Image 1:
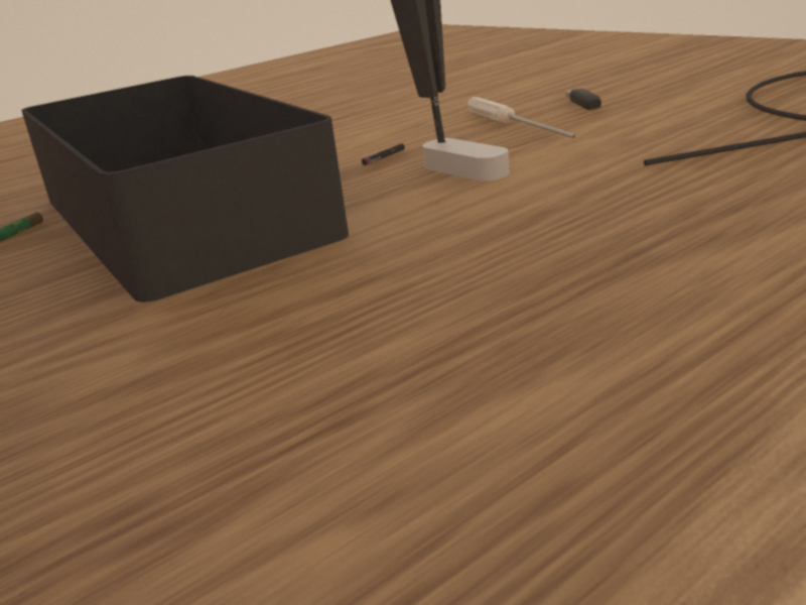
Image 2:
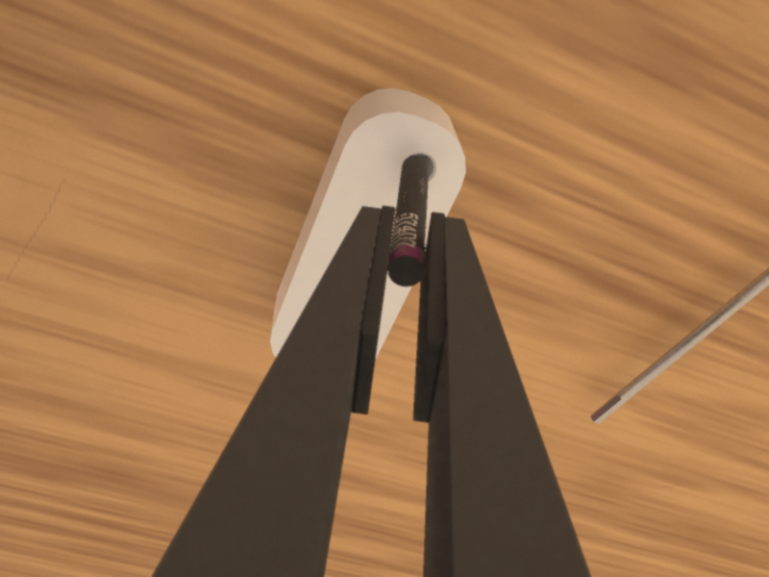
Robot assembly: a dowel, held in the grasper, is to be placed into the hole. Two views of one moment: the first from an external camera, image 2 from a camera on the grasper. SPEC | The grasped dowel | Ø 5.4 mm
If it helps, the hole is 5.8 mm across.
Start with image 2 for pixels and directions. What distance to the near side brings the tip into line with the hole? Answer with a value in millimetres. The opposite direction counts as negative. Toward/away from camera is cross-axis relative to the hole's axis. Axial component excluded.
-0.5
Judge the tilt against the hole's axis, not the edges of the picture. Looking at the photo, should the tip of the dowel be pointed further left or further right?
It should be pointed further left.
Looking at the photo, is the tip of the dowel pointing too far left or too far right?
It's pointing too far right.
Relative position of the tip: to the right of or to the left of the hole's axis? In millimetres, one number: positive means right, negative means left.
-0.8
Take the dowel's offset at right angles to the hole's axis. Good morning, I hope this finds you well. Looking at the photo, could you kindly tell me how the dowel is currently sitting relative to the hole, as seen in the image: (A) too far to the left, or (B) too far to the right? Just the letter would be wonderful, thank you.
A
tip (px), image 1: [441, 141]
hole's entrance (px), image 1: [442, 142]
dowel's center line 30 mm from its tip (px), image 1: [434, 99]
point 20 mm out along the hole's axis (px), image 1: [439, 112]
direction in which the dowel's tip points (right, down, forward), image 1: [0.18, 0.83, 0.52]
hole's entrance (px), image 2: [419, 168]
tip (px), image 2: [415, 168]
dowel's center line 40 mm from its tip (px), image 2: [405, 269]
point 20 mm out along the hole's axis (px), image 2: [430, 214]
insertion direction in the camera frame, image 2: [-0.06, -0.54, 0.84]
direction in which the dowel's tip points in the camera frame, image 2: [0.07, -0.52, 0.85]
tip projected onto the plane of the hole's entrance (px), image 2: [415, 167]
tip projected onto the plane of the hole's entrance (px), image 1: [441, 142]
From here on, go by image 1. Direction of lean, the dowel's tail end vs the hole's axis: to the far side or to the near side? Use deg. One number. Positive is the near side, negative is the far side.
6
